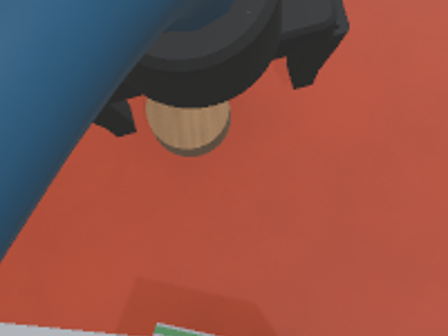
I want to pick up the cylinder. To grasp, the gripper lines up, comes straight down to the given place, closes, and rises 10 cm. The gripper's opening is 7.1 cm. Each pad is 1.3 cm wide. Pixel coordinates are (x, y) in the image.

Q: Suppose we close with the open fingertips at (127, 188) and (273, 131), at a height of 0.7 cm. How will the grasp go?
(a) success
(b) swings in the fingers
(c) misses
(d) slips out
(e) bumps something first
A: d
